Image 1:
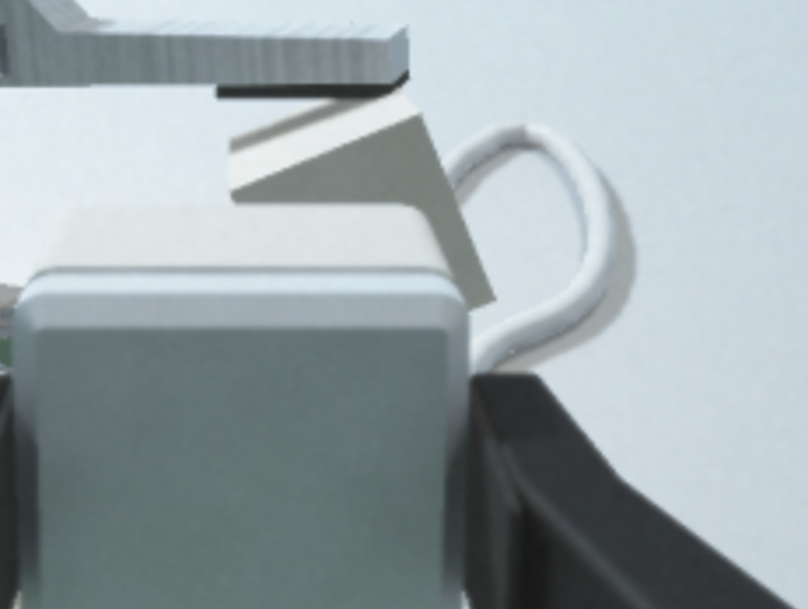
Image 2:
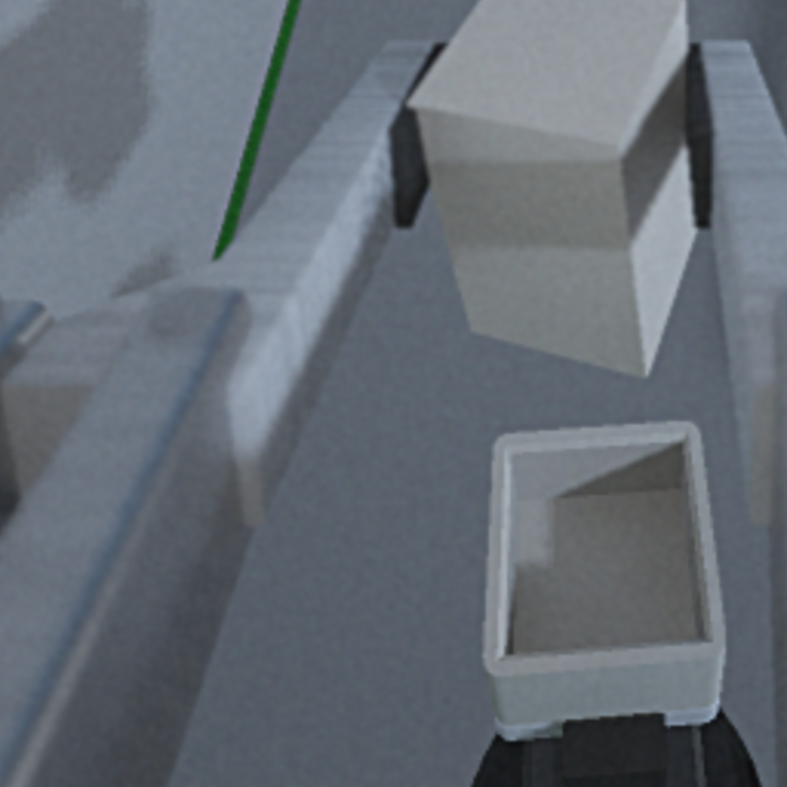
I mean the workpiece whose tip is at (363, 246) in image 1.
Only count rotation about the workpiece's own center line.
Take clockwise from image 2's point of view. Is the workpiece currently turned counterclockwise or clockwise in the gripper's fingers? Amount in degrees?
18° clockwise

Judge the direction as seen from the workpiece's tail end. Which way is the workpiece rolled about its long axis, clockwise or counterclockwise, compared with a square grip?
Clockwise

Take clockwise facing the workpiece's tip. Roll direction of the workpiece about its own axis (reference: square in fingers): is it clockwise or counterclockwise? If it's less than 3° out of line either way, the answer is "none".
Counterclockwise
